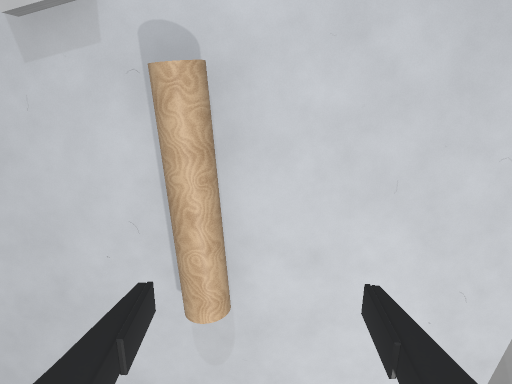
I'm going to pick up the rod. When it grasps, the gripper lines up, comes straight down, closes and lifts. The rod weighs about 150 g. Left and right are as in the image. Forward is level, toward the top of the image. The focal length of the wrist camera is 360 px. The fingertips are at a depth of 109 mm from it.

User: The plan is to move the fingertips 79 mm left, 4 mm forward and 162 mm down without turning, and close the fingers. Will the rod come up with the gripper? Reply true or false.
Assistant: false

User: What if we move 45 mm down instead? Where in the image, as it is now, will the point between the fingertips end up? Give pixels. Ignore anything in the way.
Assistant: [258, 235]

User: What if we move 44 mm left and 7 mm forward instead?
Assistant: [111, 275]
